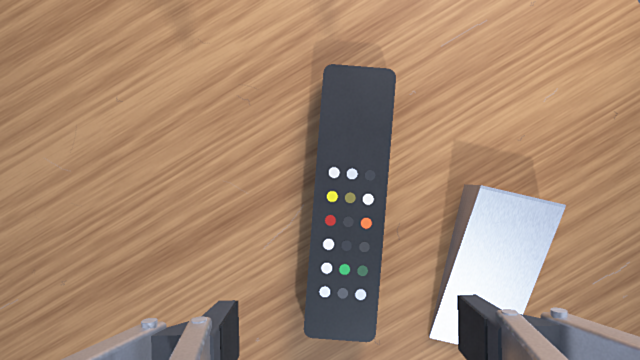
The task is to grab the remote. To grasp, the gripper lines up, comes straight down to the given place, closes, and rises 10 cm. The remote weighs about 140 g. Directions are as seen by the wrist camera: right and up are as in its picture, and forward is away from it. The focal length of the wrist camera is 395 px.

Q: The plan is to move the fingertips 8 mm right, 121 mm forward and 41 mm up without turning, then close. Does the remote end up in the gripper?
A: Yes.

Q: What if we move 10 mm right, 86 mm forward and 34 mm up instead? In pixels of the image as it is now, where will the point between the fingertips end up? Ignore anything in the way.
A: [354, 214]

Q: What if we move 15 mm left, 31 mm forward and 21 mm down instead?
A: [310, 345]

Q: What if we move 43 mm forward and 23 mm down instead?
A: [341, 339]
